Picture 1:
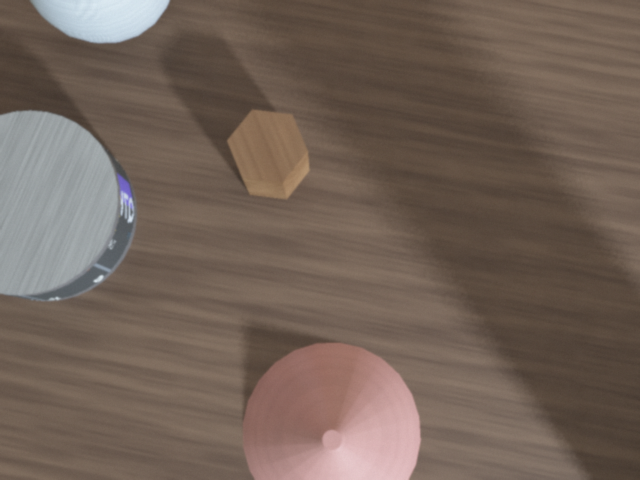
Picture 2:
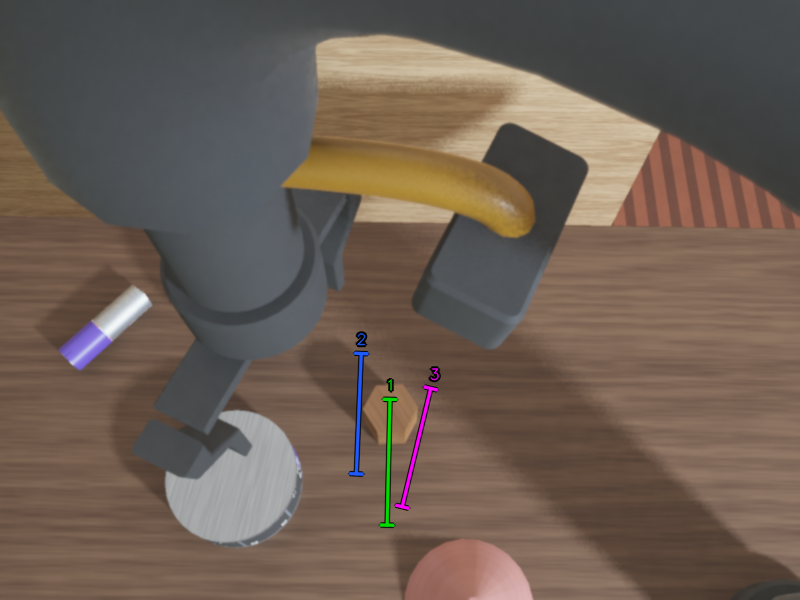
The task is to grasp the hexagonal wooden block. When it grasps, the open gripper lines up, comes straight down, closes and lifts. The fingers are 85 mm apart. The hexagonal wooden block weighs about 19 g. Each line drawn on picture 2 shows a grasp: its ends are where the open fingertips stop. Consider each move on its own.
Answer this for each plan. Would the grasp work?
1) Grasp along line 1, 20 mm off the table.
No.
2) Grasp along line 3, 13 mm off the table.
No.
